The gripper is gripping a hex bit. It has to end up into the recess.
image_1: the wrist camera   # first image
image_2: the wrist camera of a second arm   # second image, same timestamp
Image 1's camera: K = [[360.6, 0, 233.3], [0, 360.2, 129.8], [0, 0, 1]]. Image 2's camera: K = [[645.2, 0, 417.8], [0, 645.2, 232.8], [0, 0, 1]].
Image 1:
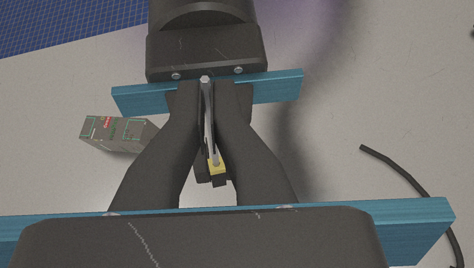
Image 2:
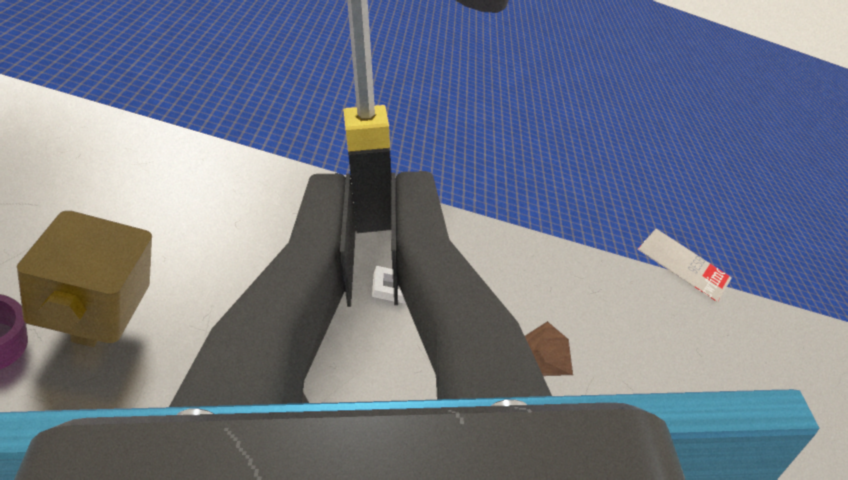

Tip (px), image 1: [216, 163]
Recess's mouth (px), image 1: [216, 163]
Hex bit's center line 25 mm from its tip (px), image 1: [212, 139]
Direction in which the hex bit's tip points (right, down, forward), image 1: [0.01, 0.46, 0.89]
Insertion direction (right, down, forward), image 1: [0.01, 0.46, 0.89]
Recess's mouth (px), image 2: [365, 115]
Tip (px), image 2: [366, 114]
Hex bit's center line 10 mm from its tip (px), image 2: [361, 60]
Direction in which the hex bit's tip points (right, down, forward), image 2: [0.01, 0.75, 0.67]
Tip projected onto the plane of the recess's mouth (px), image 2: [366, 115]
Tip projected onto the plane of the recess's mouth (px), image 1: [216, 163]
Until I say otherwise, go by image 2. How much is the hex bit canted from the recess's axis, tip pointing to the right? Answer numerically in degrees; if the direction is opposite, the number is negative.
0
